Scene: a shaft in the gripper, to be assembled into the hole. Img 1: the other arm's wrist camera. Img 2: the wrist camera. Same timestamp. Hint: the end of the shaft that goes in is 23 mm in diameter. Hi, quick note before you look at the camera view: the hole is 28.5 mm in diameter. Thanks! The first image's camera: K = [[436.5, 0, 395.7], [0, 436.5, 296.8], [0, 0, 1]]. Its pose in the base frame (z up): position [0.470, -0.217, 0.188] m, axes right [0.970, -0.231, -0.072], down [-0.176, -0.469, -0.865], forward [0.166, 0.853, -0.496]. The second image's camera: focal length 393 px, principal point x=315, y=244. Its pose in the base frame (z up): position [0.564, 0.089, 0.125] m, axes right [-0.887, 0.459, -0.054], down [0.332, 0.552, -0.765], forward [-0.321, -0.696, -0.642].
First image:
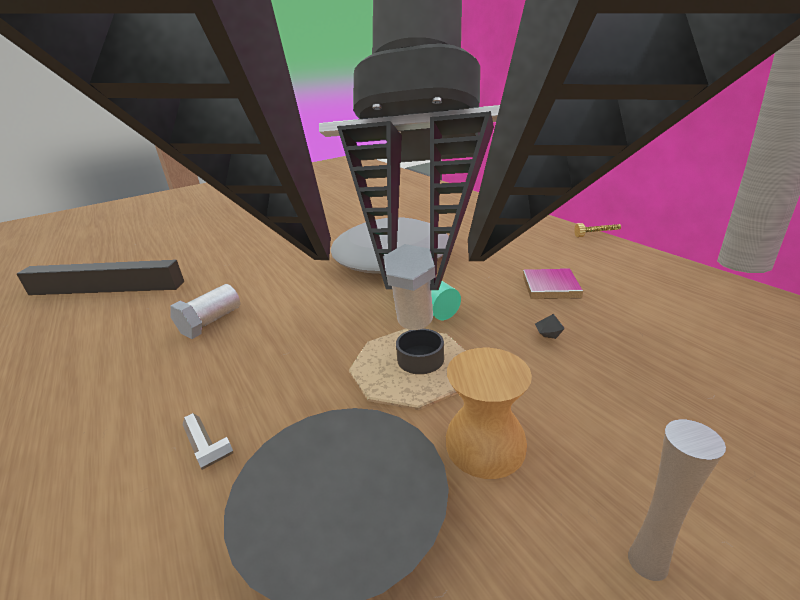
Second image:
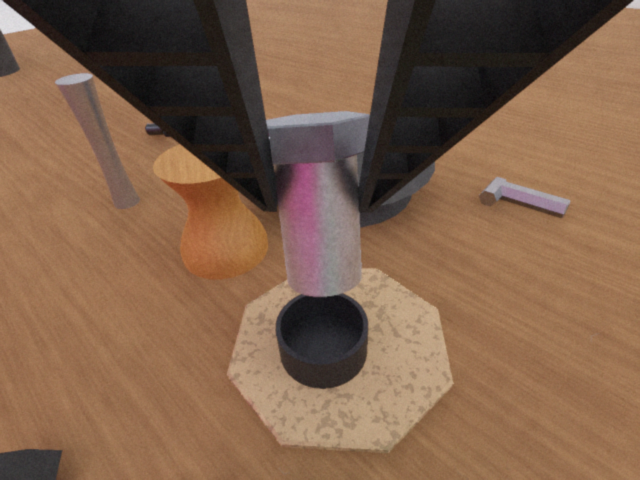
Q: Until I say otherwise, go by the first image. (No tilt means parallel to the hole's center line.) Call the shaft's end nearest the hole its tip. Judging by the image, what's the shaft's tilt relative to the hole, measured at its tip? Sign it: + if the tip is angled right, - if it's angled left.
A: 2°
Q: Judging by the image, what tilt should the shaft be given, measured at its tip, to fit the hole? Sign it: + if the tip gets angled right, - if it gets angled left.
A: -2°
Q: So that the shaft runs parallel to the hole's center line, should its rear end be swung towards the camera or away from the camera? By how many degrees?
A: away, 17°
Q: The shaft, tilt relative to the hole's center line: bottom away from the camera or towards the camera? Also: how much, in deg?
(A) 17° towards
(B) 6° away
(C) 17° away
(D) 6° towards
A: C
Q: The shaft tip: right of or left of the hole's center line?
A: left
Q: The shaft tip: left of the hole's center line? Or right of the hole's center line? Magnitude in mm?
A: left, 2.1 mm
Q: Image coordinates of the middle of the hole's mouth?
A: x=419, y=341
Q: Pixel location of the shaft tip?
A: x=415, y=316
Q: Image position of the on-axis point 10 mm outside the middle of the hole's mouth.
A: x=419, y=329
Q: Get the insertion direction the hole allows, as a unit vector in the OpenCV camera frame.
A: [0.07, 0.87, 0.50]
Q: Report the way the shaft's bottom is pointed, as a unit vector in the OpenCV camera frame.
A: [0.11, 0.68, 0.72]
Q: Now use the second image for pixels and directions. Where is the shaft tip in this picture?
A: x=324, y=277
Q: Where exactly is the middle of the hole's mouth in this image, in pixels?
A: x=321, y=323
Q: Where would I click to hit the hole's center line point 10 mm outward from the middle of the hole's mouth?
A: x=320, y=304
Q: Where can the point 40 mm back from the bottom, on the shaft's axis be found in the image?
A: x=313, y=146
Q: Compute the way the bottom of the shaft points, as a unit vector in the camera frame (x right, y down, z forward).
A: [0.08, 0.92, 0.39]
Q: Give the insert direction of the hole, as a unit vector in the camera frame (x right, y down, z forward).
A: [0.05, 0.76, 0.64]
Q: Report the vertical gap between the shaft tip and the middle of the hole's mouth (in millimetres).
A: 20.9 mm
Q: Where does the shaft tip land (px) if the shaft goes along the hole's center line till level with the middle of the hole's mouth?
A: x=326, y=320
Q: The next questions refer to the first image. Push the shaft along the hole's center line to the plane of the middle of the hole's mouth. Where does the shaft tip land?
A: x=416, y=342
